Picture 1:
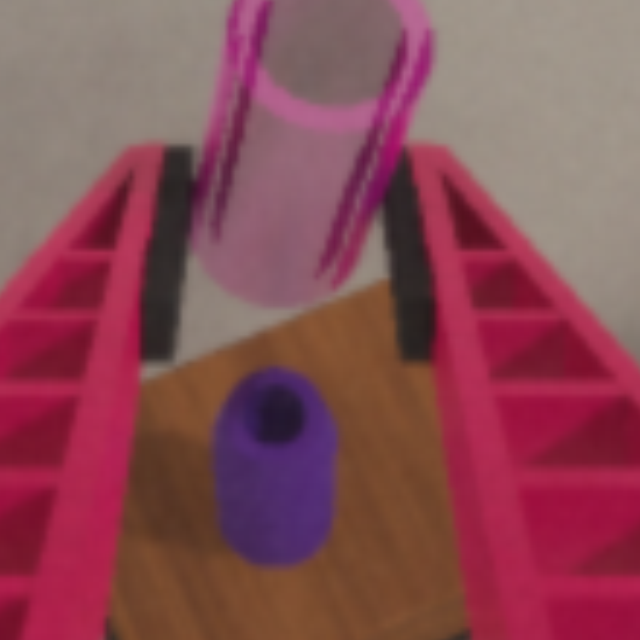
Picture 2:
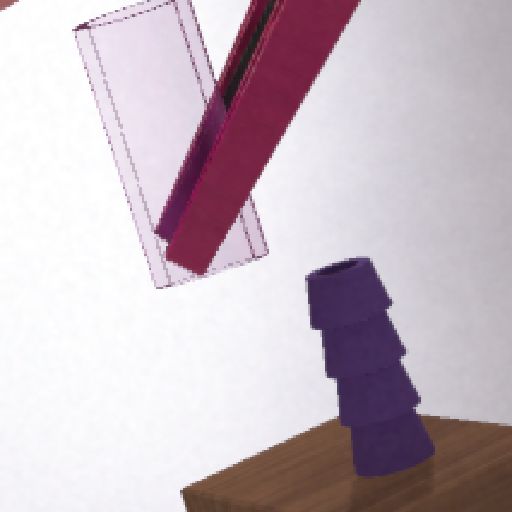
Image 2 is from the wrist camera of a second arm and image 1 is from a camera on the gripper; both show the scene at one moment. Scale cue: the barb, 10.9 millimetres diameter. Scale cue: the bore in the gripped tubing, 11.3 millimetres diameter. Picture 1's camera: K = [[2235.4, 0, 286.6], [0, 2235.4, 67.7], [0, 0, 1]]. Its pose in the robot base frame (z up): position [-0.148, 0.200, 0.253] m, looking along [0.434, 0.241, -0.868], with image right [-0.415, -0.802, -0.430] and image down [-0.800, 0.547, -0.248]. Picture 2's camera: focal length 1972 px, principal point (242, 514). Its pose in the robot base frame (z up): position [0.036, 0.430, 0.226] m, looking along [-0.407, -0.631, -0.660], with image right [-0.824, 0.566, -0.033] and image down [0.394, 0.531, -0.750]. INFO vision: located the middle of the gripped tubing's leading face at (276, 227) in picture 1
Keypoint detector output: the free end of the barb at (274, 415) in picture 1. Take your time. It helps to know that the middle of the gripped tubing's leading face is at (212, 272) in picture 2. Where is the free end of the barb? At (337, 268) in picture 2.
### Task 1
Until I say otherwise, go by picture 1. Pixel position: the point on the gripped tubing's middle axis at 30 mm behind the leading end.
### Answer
(324, 62)
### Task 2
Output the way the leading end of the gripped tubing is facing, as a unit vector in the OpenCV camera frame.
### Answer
[-0.12, 0.47, 0.88]
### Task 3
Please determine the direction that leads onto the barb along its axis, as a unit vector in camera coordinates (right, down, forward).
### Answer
[0.00, 0.48, 0.88]
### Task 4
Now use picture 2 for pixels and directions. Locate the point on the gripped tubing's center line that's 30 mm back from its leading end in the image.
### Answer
(139, 40)
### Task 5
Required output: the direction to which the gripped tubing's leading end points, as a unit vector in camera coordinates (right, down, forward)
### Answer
[0.30, 0.94, 0.17]
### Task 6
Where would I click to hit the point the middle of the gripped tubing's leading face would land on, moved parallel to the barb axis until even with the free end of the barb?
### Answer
(223, 305)
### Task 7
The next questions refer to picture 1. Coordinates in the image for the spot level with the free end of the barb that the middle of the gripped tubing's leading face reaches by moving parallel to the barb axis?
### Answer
(276, 248)
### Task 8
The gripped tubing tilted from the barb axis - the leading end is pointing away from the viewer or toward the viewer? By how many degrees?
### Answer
0°
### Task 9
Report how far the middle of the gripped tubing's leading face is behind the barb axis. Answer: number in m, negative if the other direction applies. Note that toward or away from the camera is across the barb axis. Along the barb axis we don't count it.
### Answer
0.0153
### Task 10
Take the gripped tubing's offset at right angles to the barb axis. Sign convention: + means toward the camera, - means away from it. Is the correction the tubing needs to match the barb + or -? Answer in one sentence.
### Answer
The correction is +.
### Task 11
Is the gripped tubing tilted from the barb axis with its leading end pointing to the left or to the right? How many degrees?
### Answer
left, 7°
